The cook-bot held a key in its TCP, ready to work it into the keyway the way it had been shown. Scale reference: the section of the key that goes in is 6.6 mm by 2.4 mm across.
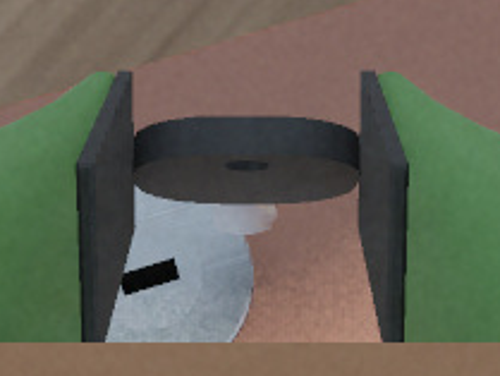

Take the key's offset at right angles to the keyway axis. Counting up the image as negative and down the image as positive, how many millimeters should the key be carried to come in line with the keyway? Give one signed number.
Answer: +3.9 mm
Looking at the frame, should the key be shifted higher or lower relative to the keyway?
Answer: Lower
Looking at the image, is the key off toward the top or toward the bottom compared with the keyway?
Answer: It's off toward the top of the image.
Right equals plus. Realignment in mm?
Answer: -11.4 mm
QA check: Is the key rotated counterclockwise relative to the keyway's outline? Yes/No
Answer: No
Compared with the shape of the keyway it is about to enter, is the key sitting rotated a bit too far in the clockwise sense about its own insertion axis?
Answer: Yes
